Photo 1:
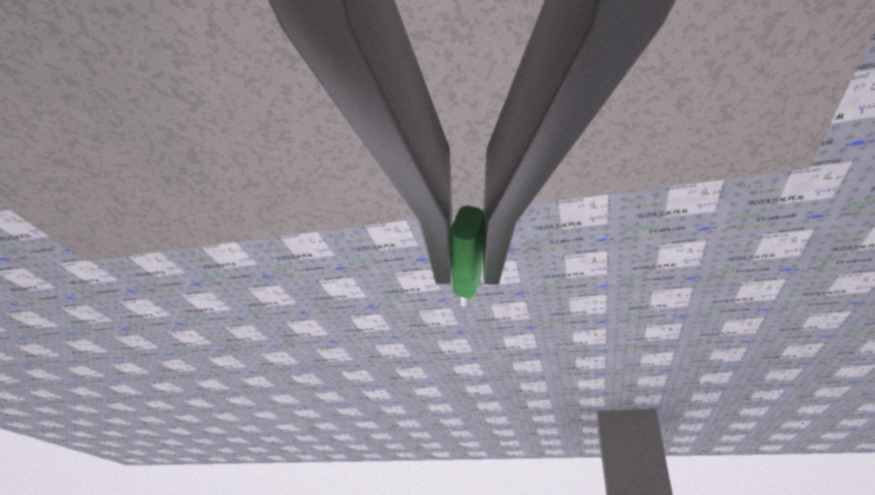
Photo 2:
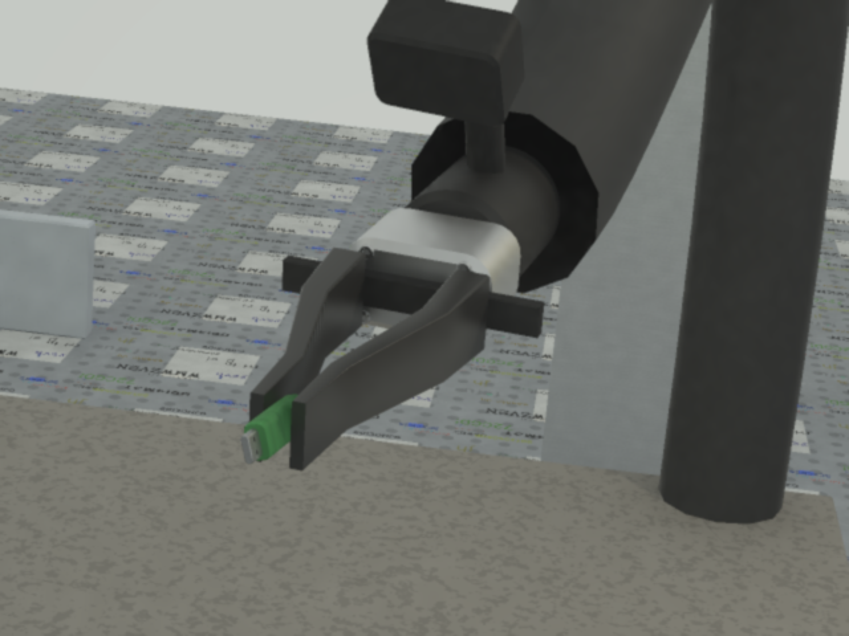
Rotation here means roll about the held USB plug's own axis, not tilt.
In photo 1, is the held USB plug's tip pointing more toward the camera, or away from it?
Away

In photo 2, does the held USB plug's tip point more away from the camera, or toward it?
Toward

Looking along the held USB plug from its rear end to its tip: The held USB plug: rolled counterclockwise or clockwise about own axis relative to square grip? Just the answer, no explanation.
Clockwise

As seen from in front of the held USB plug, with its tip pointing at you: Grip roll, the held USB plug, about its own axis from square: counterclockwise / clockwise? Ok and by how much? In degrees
17° counterclockwise
